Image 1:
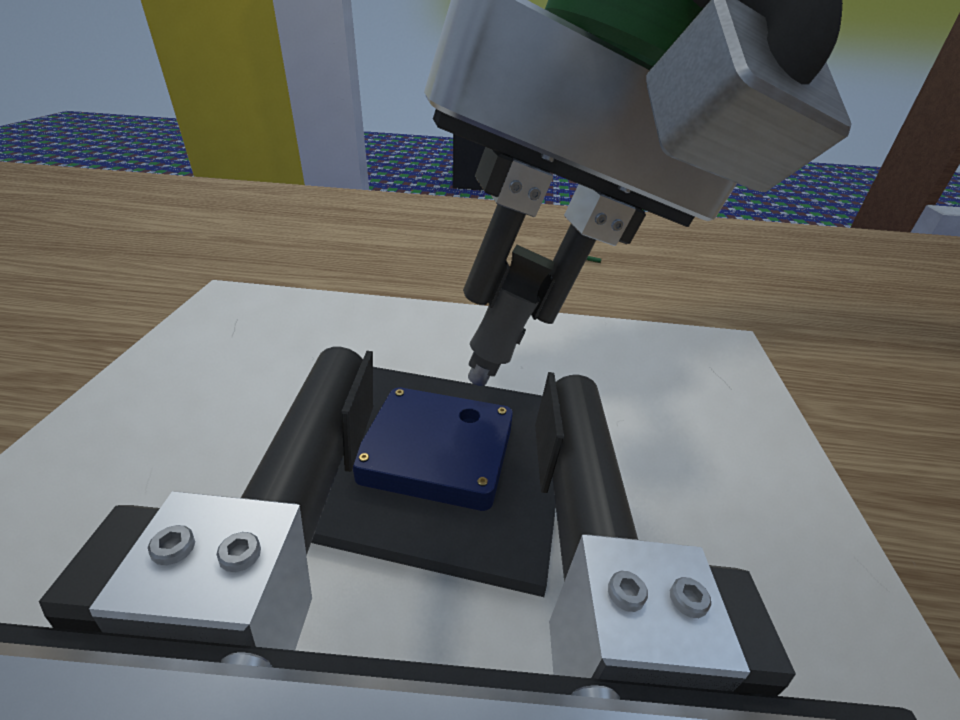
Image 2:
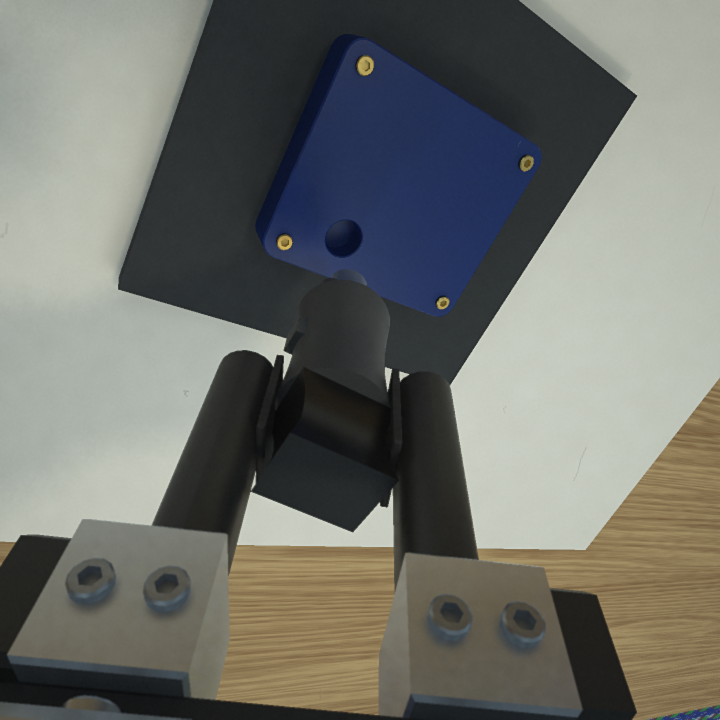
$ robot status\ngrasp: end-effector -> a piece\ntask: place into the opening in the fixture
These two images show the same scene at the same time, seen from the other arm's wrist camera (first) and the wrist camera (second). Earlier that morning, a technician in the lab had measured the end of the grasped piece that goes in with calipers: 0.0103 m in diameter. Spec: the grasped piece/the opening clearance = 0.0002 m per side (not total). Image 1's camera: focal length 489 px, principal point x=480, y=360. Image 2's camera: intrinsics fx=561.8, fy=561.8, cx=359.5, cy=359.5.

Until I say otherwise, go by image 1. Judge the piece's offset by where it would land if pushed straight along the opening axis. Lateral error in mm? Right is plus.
3.0 mm
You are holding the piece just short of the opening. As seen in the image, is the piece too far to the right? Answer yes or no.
Yes
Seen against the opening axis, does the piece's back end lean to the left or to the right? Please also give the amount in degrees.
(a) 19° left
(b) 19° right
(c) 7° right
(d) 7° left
b
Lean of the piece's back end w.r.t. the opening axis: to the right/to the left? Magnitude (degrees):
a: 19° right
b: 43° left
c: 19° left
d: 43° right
a
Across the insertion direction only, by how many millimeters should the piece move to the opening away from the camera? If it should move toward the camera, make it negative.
-6.4 mm
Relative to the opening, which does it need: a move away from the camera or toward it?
toward
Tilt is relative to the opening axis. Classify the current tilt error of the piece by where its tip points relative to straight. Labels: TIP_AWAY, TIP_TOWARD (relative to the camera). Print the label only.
TIP_TOWARD
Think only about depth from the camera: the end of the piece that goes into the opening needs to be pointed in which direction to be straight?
Away from the camera
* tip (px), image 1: x=477, y=379
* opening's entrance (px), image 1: x=469, y=415
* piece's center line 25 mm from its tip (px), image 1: x=496, y=338
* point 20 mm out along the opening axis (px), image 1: x=470, y=385
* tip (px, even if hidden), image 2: x=347, y=286
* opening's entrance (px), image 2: x=344, y=239
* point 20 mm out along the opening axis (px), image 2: x=367, y=268
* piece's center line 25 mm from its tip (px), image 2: x=341, y=338
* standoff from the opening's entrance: 18.2 mm
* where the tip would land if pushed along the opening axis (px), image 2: x=328, y=258
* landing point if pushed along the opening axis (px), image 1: x=475, y=407
